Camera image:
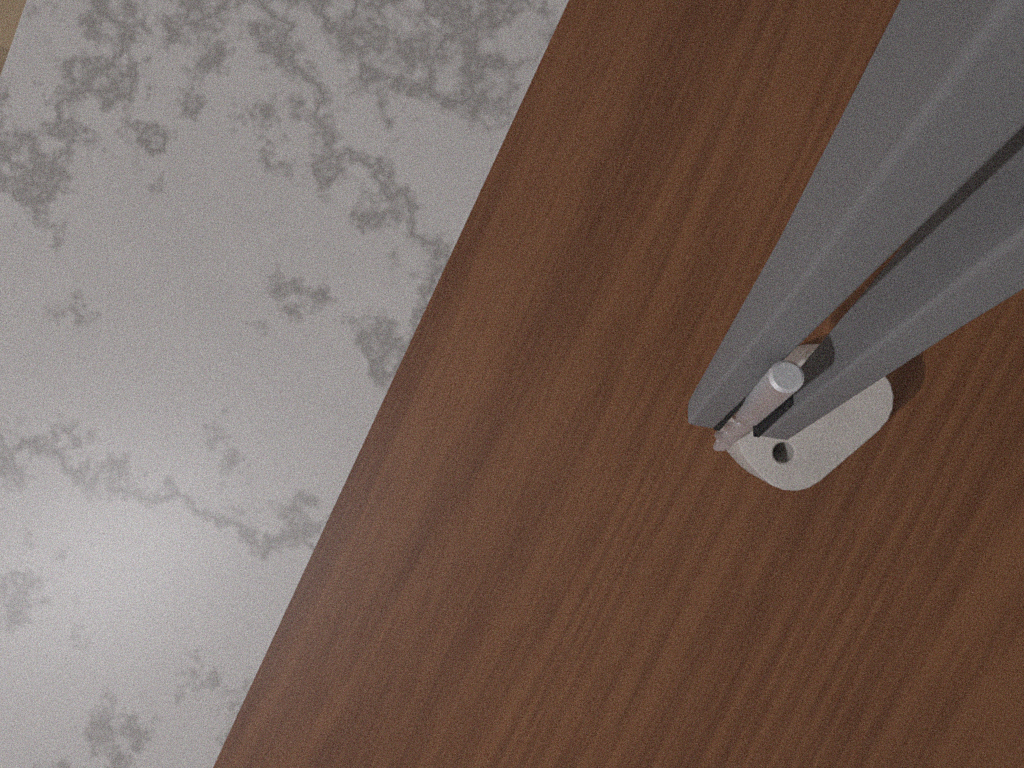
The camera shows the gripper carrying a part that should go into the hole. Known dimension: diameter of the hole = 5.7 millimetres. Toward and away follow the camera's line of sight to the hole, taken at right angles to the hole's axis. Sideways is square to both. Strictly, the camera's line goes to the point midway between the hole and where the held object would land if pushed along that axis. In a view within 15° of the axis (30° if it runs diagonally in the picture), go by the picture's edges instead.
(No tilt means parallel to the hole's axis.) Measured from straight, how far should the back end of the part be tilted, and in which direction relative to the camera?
12°, away from the camera
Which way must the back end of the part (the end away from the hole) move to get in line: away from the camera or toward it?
Away from the camera
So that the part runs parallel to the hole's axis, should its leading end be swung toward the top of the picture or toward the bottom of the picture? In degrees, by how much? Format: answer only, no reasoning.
12 degrees up
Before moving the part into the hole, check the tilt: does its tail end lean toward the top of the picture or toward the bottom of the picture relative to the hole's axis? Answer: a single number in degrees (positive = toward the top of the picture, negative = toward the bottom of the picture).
12
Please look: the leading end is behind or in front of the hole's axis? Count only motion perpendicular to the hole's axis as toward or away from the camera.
In front
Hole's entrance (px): (783, 452)
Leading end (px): (720, 442)
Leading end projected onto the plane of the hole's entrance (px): (718, 441)
